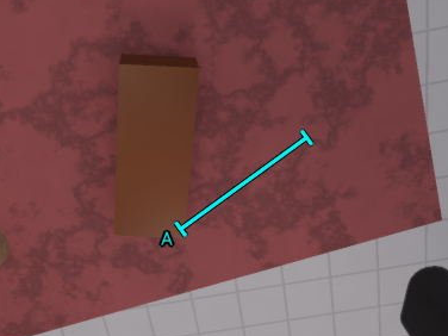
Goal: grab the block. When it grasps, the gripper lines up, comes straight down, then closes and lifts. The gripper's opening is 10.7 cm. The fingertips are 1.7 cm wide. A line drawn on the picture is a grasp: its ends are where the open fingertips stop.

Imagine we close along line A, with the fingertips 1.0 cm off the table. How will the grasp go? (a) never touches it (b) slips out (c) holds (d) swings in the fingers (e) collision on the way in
e
